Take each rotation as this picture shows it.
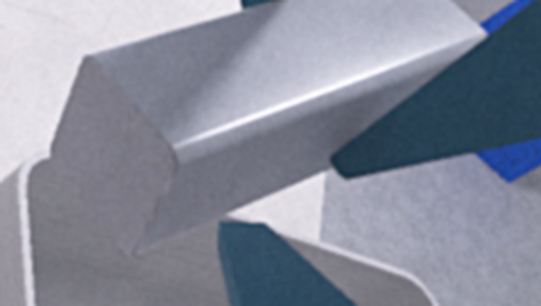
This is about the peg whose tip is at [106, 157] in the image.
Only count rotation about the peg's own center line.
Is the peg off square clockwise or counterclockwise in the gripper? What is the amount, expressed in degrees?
17° counterclockwise
